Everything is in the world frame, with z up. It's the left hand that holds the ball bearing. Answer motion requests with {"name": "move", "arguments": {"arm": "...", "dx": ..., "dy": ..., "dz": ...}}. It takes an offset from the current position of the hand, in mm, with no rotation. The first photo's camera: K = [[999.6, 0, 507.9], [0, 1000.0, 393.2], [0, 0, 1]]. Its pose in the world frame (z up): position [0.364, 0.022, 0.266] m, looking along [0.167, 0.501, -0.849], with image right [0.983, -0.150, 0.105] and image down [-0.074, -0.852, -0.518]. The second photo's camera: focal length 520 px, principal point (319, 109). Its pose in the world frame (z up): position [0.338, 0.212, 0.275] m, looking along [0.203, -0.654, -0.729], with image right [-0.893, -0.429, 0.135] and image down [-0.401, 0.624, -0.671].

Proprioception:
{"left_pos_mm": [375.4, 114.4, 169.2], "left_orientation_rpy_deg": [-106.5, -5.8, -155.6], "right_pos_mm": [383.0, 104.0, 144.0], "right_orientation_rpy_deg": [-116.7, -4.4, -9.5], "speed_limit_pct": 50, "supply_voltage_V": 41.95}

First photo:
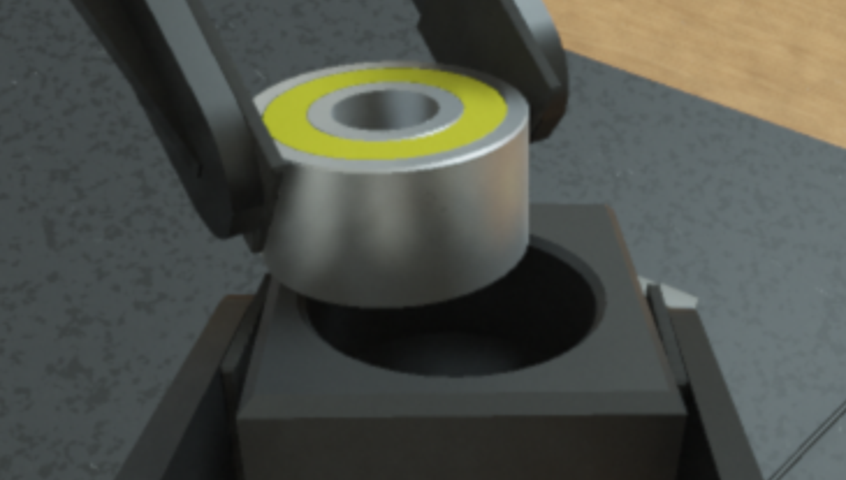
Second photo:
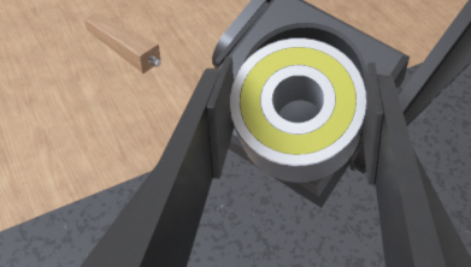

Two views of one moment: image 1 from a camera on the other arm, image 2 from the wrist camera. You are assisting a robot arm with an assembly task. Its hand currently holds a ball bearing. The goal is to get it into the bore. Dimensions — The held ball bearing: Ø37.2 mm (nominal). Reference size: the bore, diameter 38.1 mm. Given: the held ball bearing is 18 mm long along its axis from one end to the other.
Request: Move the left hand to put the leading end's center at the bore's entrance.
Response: {"name": "move", "arguments": {"arm": "left", "dx": 6.1, "dy": -13.2, "dz": 4.5}}
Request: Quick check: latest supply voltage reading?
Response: 41.95 V
